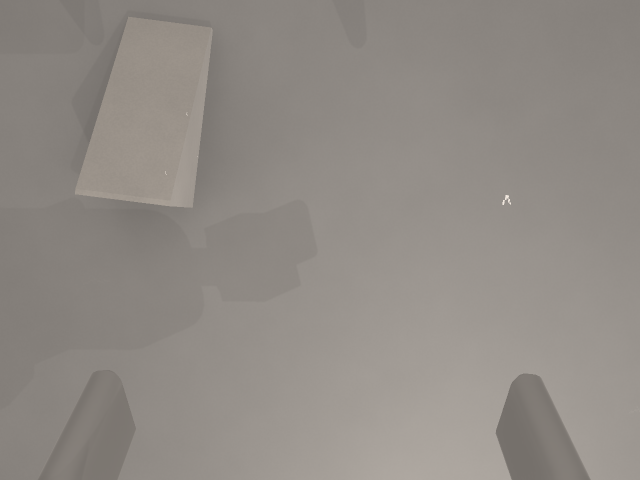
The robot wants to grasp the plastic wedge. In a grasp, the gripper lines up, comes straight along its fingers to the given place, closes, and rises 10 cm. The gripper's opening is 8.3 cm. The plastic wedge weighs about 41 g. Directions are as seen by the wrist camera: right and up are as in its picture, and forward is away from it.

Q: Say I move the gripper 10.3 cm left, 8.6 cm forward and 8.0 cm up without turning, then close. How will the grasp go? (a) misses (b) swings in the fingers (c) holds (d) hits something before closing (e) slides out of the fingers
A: d

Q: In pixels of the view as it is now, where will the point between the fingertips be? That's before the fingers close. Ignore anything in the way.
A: [60, 130]

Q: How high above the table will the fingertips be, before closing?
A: 1.1 cm

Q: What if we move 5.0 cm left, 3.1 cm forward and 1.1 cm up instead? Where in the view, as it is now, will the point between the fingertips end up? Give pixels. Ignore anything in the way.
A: [141, 327]

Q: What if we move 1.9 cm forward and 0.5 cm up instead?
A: [316, 358]

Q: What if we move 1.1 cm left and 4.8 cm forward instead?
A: [282, 352]

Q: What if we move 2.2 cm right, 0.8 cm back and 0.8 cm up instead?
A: [422, 374]
